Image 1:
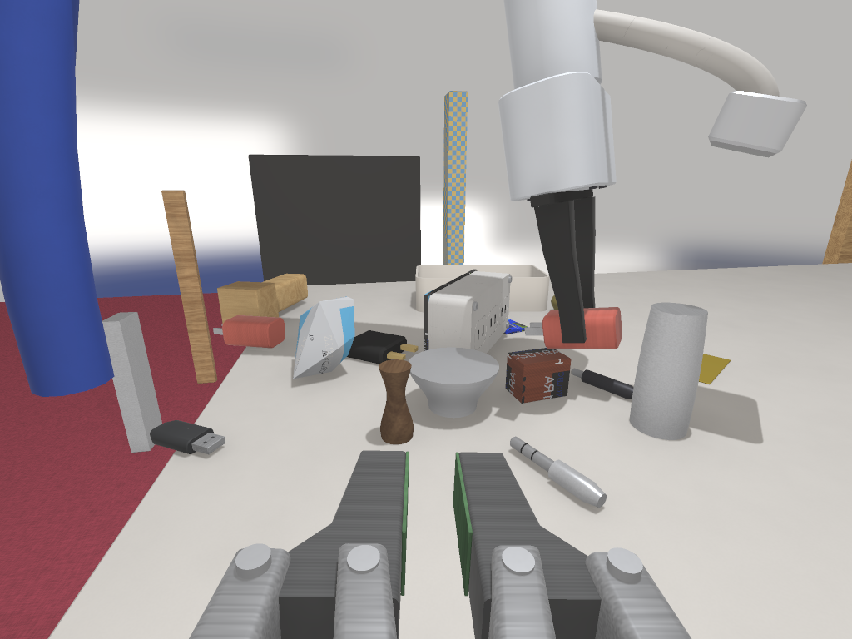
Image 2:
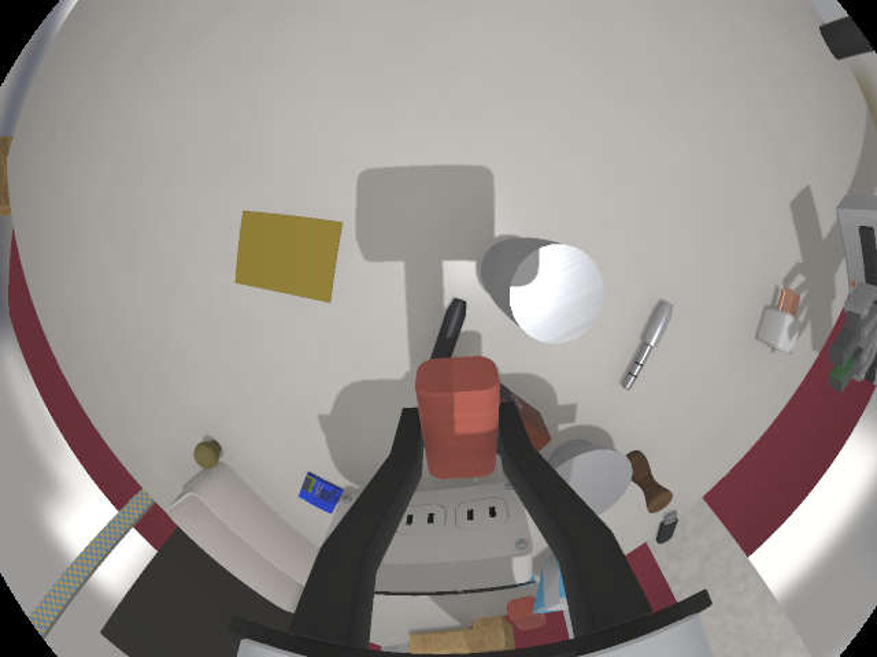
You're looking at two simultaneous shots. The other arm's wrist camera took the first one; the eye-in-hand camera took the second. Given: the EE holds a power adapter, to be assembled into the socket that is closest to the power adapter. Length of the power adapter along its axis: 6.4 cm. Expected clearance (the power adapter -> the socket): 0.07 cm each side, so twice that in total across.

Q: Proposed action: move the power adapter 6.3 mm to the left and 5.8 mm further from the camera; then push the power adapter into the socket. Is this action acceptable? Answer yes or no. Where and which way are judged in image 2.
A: No. That move goes the wrong way. Tilt the power adapter's rear end 5° to the left and 11° further from the camera, pivoting on its tip. Shift the power adapter 6.3 mm to the right and 5.8 mm further from the camera. Then slide it straight in.
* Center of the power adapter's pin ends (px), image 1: (527, 329)
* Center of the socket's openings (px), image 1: (480, 332)
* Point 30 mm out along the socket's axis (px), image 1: (518, 338)
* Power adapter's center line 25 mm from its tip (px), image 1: (560, 328)
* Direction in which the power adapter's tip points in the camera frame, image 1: [-0.84, 0.03, 0.54]
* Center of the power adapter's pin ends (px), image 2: (462, 478)
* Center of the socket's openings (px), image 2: (481, 513)
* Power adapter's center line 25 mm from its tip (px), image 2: (460, 445)
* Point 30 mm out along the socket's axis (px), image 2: (474, 477)
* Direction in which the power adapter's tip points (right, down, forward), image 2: [0.06, 0.90, 0.44]
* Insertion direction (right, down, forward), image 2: [0.17, 0.95, 0.26]
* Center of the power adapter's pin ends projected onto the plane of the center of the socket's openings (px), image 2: (471, 522)
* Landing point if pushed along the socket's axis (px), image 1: (483, 323)
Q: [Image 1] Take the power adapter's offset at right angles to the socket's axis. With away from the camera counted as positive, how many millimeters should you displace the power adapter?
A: -3.3 mm
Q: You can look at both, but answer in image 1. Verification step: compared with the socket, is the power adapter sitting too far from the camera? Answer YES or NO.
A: YES
